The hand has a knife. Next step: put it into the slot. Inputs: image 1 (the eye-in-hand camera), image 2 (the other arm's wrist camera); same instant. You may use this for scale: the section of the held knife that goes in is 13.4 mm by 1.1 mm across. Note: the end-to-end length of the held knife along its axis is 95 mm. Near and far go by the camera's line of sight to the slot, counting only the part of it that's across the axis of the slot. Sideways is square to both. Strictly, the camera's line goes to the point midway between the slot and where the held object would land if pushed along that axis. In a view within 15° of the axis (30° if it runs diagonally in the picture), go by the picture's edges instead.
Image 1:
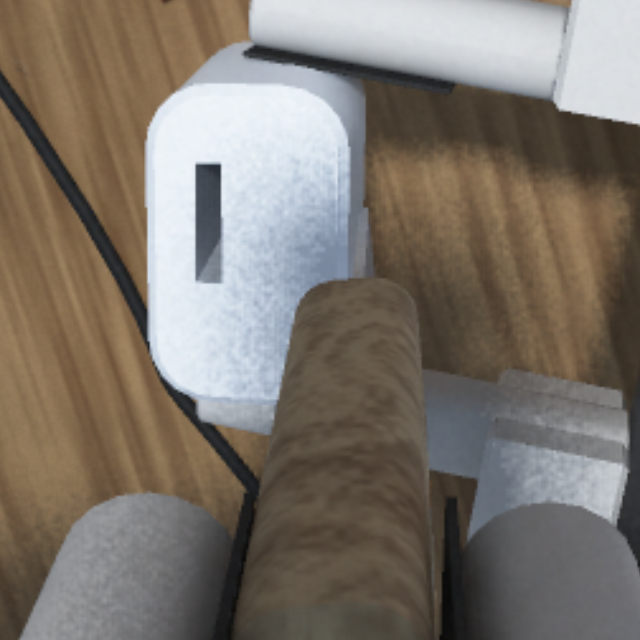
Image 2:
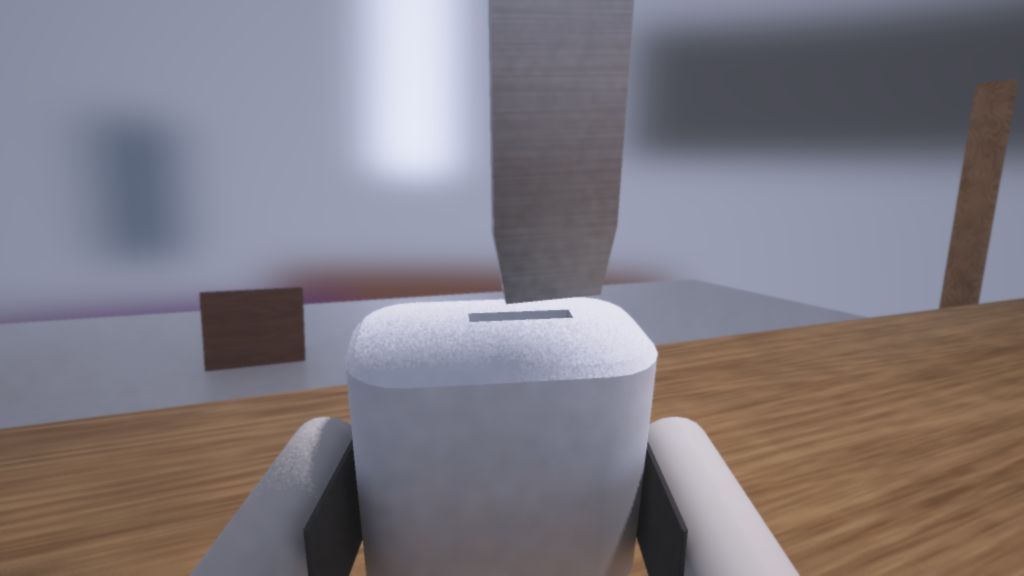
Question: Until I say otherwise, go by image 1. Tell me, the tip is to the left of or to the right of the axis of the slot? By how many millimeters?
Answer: 19.3 mm right
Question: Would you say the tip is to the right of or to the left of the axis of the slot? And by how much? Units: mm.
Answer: 19.3 mm right
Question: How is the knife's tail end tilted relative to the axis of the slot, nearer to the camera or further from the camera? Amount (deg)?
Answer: 0°
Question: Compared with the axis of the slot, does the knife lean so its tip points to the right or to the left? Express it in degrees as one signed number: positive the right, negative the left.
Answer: -2
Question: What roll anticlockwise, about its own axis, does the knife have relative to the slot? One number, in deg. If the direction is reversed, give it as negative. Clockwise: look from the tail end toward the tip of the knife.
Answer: 6
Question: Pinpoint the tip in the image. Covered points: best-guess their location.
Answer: (370, 251)
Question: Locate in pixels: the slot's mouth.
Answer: (208, 223)
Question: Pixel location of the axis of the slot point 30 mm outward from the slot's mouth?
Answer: (162, 299)
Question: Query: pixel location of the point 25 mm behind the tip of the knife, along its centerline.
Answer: (365, 326)
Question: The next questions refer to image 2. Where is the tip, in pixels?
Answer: (553, 298)
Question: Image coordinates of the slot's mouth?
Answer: (520, 315)
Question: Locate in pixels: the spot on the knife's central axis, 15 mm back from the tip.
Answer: (557, 160)
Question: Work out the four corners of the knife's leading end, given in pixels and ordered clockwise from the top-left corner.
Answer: (505, 302), (598, 293), (600, 294), (506, 304)
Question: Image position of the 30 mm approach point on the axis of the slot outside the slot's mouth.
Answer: (524, 106)
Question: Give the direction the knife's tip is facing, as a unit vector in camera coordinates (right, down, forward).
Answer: [0.00, 0.92, 0.39]
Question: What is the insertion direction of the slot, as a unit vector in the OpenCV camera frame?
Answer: [-0.01, 0.94, 0.35]
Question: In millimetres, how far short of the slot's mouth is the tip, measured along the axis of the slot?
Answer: 10.9 mm
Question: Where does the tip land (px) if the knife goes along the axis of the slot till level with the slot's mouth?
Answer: (549, 385)
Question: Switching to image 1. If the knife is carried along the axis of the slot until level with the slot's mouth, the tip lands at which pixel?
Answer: (374, 226)
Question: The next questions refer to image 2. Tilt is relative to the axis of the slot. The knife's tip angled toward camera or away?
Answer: away
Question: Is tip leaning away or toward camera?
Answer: away
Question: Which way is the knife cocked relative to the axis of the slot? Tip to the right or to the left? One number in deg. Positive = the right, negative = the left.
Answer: 1
